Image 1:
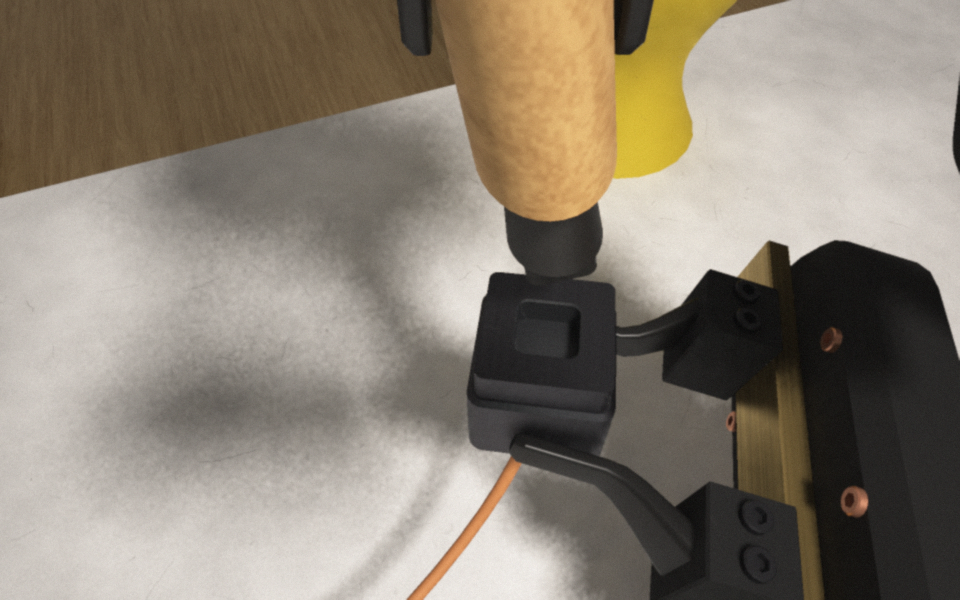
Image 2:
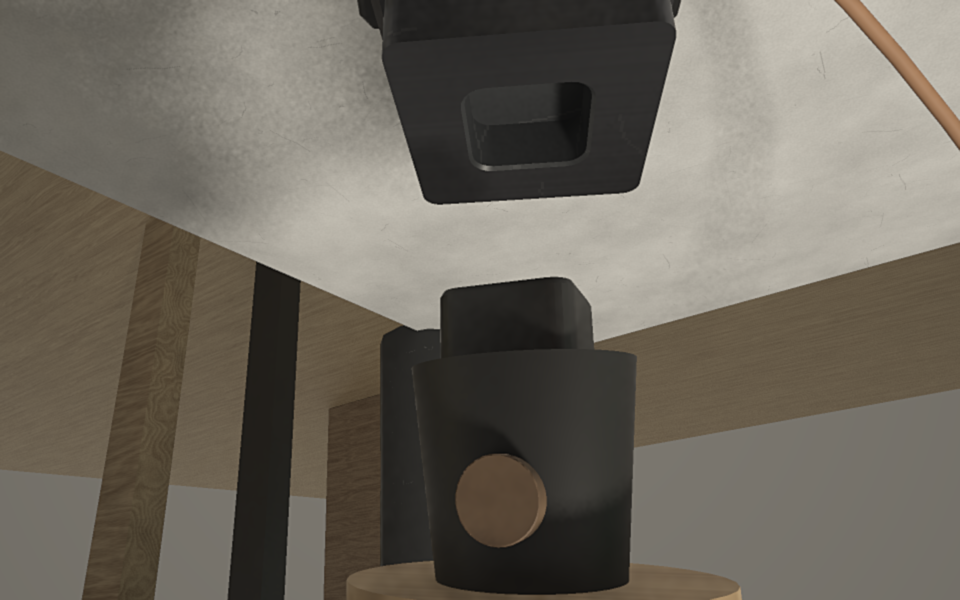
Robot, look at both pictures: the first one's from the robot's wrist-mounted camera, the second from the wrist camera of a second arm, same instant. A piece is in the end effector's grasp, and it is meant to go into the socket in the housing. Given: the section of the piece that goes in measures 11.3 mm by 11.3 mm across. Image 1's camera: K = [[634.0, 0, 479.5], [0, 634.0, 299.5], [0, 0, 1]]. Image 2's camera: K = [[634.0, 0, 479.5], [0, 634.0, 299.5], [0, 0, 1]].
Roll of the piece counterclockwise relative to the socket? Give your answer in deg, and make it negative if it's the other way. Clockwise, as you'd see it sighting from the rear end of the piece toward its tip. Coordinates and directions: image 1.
14.6
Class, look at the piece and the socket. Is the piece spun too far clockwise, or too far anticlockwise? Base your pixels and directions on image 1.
anticlockwise
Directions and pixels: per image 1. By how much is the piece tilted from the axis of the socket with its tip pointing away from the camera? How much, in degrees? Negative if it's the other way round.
0.0
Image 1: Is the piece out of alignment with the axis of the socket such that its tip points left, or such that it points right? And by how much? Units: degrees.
10.4° right
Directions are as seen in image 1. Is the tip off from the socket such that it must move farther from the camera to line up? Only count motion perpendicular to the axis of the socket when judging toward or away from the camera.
no
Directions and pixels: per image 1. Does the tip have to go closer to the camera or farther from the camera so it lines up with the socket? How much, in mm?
1.8 mm closer
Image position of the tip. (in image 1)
(557, 256)
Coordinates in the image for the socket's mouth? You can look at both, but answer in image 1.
(548, 327)
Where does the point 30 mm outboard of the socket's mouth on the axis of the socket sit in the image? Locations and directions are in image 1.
(564, 209)
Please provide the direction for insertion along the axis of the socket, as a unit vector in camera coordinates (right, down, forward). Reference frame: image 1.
[0.01, 0.61, 0.79]
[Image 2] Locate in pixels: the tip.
(518, 297)
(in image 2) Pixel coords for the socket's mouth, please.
(528, 130)
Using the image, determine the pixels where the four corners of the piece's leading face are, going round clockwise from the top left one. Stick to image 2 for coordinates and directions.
(437, 289), (566, 274), (590, 304), (480, 315)
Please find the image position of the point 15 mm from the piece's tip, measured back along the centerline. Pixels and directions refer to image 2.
(525, 476)
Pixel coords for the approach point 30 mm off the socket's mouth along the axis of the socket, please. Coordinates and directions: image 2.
(547, 437)
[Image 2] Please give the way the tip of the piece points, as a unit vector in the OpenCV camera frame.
[-0.03, -0.97, 0.24]
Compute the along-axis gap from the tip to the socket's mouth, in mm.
17.8
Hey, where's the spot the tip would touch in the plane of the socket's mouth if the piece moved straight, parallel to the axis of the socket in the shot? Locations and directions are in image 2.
(510, 132)
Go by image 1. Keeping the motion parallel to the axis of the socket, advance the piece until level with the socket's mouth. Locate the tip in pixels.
(548, 320)
